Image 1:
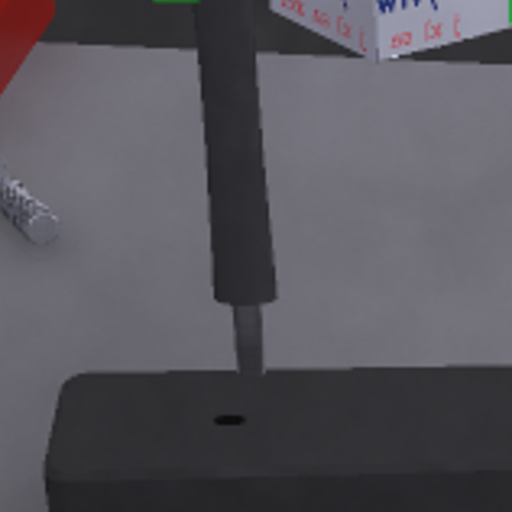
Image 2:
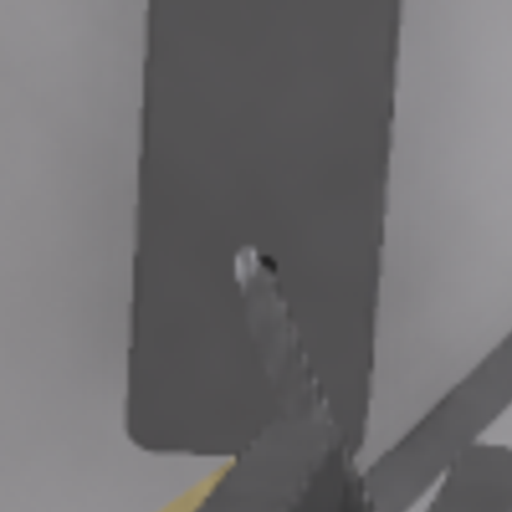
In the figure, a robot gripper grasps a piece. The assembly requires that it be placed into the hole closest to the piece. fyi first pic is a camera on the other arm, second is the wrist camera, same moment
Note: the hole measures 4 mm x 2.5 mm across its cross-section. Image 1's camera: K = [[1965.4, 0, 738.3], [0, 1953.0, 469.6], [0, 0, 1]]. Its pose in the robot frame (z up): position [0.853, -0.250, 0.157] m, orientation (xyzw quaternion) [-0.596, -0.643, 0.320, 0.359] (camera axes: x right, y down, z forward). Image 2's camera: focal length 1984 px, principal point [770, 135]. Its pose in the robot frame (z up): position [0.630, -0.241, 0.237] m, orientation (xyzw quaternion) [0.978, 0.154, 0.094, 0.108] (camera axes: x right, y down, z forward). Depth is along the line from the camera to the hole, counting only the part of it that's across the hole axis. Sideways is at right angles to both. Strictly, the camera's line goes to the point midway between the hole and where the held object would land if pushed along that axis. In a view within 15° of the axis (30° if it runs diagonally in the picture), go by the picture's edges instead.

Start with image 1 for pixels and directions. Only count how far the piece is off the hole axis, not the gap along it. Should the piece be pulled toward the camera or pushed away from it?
pulled
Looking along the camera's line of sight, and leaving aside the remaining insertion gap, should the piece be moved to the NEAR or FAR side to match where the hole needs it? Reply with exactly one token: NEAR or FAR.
NEAR
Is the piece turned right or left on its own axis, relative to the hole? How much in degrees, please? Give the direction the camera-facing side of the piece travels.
Hard to tell from this view: probably between 20.0° left and 16.0° right. A closer look or another angle would help.
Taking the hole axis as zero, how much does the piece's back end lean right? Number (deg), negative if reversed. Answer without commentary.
-0.7
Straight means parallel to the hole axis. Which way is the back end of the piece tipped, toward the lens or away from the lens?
Toward the lens
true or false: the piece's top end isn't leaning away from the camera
true
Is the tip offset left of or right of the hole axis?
right
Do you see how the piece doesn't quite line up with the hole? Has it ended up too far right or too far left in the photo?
It's ended up too far right.
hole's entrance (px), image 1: [229, 419]
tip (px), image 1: [251, 372]
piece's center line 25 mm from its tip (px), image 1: [240, 225]
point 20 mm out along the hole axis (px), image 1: [220, 287]
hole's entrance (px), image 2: [263, 273]
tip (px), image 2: [245, 263]
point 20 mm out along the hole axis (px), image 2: [245, 332]
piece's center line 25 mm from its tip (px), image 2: [278, 341]
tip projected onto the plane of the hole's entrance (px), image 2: [251, 246]
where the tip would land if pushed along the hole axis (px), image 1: [254, 413]
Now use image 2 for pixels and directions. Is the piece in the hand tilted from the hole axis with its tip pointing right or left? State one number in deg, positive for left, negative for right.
12.4
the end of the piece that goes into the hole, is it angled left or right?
left
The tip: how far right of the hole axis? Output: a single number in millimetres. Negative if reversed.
-2.2
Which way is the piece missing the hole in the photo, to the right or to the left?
It's missing it to the left.
